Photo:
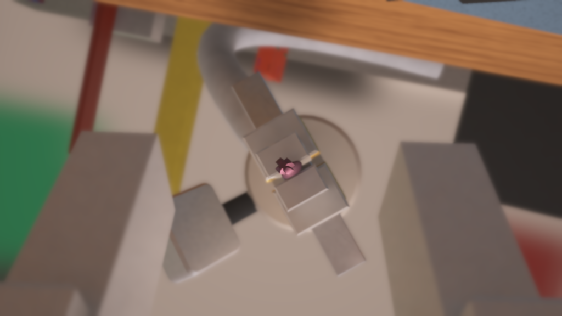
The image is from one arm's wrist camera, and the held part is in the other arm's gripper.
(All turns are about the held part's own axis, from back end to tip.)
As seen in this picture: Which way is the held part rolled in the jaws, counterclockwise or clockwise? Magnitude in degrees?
Counterclockwise, 14°
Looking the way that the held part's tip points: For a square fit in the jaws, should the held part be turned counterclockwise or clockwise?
Counterclockwise
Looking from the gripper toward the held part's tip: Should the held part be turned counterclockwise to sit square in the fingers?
Yes
